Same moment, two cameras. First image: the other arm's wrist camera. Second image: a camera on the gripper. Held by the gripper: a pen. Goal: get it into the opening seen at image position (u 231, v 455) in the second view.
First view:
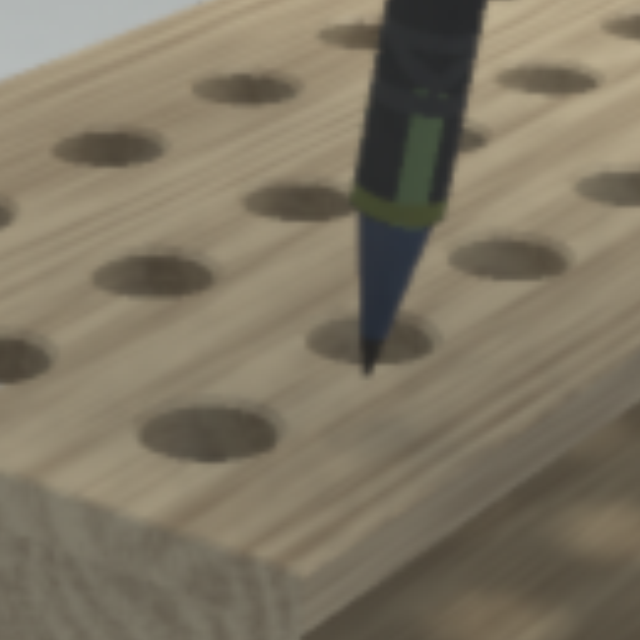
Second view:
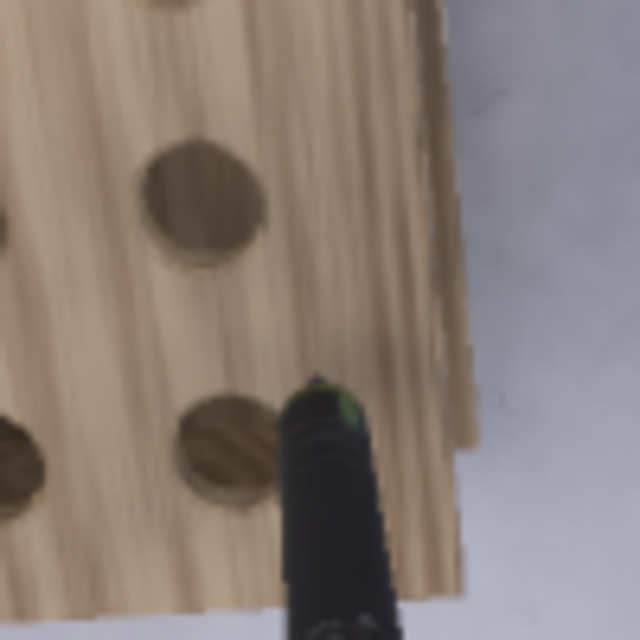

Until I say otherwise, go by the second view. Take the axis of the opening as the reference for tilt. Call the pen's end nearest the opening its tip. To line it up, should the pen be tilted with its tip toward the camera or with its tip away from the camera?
Tilt it 6° with its tip toward the camera.
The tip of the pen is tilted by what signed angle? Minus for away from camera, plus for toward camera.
-6°
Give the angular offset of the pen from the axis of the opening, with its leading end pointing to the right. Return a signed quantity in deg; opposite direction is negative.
-6
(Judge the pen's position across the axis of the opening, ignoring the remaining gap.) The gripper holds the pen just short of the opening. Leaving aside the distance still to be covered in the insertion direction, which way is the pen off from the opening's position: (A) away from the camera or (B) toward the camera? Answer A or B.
B
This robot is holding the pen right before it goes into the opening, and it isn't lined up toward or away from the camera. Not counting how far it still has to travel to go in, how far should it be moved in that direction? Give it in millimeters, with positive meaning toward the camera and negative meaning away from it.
-12 mm
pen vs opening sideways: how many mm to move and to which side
5 mm, left
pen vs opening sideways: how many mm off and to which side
5 mm, right
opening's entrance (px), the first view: [209, 427]
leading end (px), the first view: [365, 375]
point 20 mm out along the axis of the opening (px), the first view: [211, 205]
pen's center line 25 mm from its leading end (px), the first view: [417, 101]
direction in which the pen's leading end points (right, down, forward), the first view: [-0.18, 0.86, 0.47]
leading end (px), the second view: [317, 378]
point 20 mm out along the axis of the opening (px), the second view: [202, 536]
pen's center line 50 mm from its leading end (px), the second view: [336, 564]
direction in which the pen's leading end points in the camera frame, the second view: [-0.08, -0.37, 0.92]
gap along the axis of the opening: 4 mm
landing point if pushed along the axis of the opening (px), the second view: [321, 362]
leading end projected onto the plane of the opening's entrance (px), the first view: [364, 422]
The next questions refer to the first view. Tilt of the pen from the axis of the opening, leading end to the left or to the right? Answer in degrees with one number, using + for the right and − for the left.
-8
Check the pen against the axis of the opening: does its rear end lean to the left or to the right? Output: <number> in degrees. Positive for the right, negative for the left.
8
